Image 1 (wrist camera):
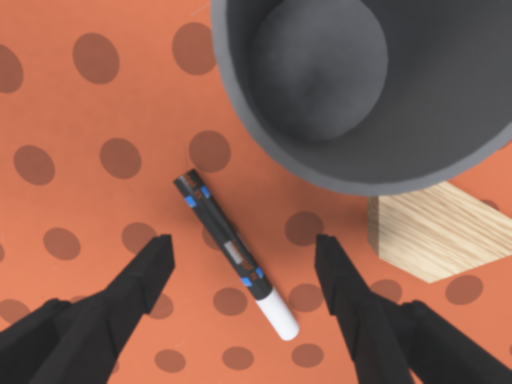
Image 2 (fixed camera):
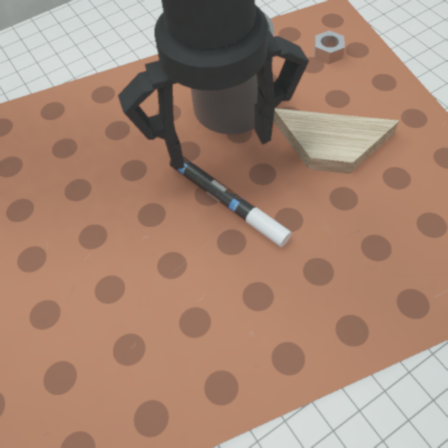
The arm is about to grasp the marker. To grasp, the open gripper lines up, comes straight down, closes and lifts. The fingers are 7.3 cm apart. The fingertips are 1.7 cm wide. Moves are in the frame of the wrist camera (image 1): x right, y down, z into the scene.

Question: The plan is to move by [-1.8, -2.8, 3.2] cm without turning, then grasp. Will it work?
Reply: Yes.

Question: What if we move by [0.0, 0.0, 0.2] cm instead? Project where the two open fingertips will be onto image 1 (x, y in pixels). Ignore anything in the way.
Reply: [175, 250] and [313, 250]

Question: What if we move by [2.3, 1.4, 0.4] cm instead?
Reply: [218, 274] and [355, 274]

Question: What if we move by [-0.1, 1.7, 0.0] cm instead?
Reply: [171, 284] and [312, 284]

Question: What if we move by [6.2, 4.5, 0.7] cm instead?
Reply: [291, 329] and [426, 330]

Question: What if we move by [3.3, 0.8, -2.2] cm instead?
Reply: [233, 279] and [403, 280]

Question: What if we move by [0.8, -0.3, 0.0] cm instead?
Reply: [190, 245] and [331, 245]

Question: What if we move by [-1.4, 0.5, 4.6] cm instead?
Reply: [174, 243] and [279, 242]

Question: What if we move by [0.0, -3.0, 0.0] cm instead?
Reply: [174, 193] and [314, 193]
